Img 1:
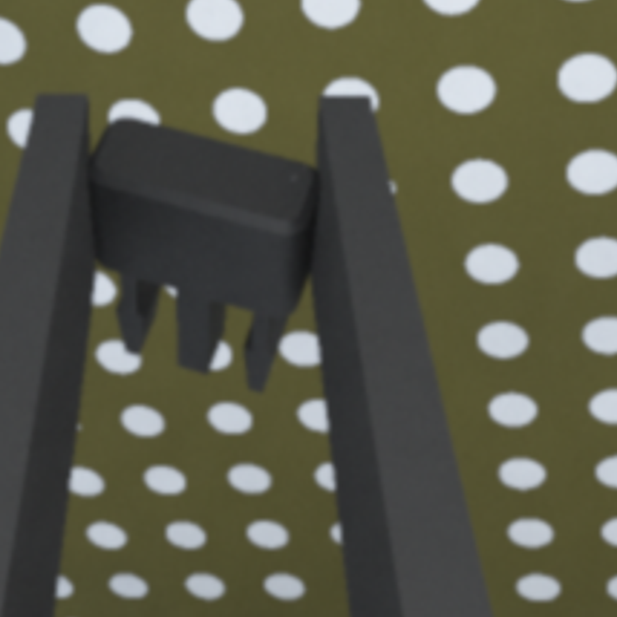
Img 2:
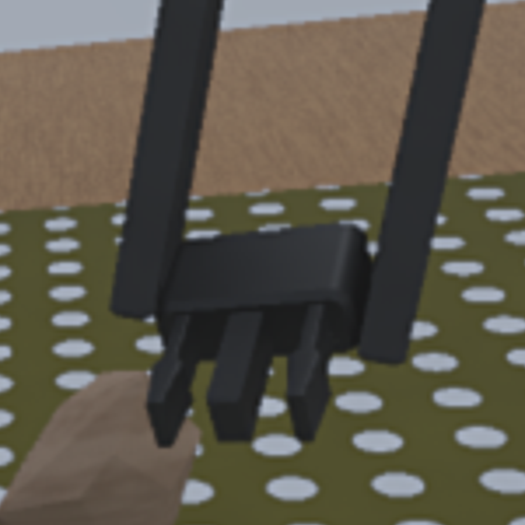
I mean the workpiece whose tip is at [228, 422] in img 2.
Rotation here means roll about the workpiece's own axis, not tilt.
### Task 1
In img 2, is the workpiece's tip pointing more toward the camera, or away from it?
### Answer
toward
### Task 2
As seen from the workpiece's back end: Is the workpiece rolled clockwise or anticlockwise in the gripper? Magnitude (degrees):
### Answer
19° clockwise
